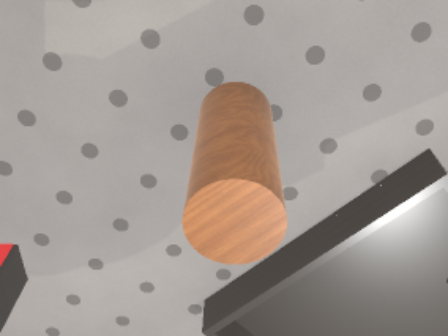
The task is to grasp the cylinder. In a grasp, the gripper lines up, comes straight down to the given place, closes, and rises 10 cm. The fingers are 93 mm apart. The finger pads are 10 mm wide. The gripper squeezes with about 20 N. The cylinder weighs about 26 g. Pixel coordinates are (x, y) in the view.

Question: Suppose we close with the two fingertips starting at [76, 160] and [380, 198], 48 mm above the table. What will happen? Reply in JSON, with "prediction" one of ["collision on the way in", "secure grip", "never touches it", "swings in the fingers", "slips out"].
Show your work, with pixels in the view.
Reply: Way in: clear.
The fingers overlap it by 22 mm from their tips.
Width at the pads: 27 mm
Once gripped, the pads press on it head-on.
Weight: about 26 g
Center of mass: [235, 160], 0 mm horizontally from the middle of where it's gripped
The pads can hold that.
Answer: {"prediction": "secure grip"}
